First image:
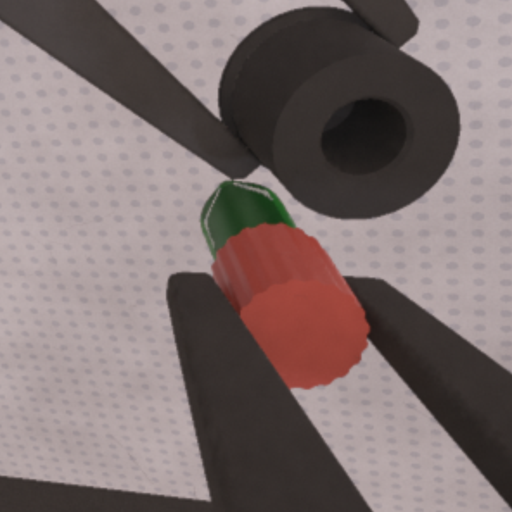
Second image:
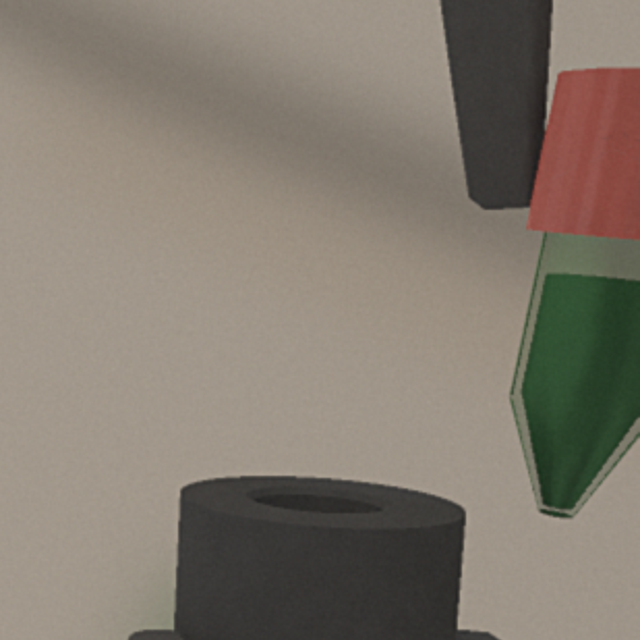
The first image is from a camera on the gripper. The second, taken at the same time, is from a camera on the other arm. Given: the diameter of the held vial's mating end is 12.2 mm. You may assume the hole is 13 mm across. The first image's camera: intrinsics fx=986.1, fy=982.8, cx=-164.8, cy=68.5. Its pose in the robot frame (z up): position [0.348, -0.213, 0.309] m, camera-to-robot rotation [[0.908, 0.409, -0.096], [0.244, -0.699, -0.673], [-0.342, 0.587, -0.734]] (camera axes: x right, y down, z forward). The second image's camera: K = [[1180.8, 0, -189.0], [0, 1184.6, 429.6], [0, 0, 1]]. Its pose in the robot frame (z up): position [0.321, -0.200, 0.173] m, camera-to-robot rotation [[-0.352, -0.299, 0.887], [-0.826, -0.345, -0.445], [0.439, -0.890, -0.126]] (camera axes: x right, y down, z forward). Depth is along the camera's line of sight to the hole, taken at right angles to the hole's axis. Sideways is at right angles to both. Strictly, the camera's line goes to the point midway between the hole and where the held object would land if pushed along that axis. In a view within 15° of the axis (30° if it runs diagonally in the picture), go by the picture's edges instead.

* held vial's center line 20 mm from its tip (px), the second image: [600, 315]
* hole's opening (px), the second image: [316, 499]
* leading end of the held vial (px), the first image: [227, 188]

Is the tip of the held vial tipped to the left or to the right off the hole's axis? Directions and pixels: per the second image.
left

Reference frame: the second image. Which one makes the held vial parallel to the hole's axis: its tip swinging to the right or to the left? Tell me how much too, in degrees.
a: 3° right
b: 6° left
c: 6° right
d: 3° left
c
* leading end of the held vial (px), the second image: [555, 514]
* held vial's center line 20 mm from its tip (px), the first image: [257, 247]
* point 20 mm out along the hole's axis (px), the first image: [432, 194]

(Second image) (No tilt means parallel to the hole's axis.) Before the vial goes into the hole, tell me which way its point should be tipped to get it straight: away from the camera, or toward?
Toward

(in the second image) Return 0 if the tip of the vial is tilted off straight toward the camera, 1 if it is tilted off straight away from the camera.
1
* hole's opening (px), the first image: [365, 139]
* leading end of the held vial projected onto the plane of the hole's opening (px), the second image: [555, 517]
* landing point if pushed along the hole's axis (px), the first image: [227, 187]
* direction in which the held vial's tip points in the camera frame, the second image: [-0.07, 0.97, 0.23]
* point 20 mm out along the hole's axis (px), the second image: [328, 312]
